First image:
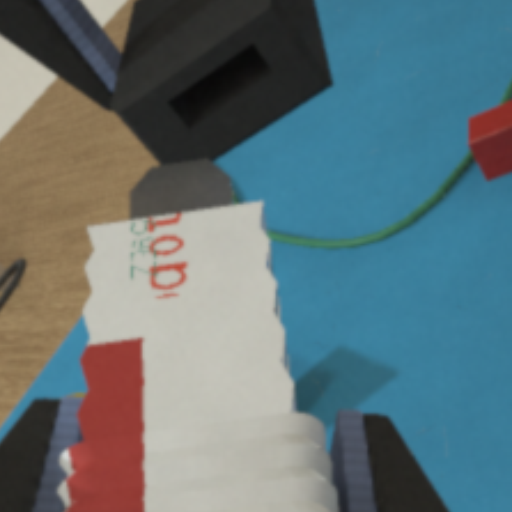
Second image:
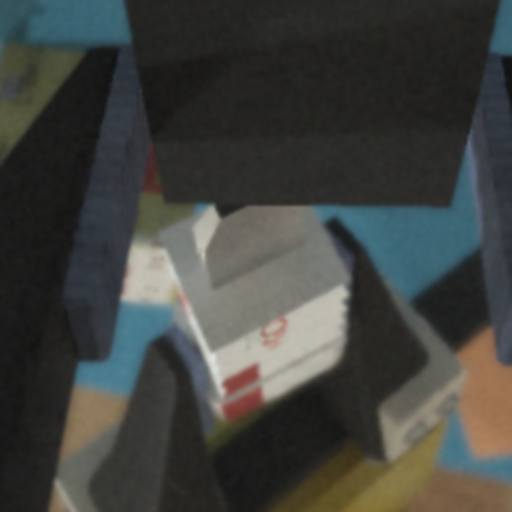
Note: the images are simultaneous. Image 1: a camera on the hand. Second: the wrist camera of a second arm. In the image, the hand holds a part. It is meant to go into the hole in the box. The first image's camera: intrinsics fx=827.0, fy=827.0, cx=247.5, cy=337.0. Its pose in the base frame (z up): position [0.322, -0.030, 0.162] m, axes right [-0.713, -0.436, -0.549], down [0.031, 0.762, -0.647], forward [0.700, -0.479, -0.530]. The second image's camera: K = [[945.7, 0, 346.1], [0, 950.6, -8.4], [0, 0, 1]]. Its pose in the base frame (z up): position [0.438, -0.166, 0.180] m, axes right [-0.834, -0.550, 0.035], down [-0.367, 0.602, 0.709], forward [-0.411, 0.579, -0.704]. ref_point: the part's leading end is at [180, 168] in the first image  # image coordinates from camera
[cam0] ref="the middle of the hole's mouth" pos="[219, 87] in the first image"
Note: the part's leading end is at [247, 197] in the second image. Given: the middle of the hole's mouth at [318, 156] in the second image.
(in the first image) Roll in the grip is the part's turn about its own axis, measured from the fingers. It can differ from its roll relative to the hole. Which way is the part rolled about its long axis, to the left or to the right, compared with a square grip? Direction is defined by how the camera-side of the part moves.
left

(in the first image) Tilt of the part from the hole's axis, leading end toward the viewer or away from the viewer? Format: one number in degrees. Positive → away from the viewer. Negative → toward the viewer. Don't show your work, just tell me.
-6

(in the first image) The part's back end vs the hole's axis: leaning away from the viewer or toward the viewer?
away

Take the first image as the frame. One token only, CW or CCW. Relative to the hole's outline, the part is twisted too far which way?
CW

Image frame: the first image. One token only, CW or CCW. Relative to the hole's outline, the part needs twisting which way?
CCW

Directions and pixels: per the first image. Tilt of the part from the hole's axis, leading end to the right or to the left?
left

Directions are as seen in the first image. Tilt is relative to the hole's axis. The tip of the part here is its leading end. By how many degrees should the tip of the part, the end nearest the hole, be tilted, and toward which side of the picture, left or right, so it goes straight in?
5° to the right

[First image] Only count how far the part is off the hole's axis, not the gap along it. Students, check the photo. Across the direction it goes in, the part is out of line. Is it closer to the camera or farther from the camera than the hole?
Farther

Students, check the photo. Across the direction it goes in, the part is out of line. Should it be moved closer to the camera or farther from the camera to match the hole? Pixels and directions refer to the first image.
Closer

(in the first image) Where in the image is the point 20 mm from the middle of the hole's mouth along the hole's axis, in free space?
[218, 166]

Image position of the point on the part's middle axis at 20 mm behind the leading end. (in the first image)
[188, 281]

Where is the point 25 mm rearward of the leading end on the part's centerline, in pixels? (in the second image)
[255, 274]

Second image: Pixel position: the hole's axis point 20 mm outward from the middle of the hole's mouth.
[314, 255]

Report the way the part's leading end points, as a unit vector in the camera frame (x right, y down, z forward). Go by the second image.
[0.05, -0.56, -0.82]

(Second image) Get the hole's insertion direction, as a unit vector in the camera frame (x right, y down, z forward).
[0.04, -0.67, -0.74]

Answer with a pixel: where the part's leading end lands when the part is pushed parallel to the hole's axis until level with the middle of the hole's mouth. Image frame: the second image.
[243, 139]

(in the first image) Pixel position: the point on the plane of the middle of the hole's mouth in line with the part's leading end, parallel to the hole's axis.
[183, 127]

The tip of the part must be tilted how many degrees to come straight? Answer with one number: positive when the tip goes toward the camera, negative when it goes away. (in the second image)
-8°
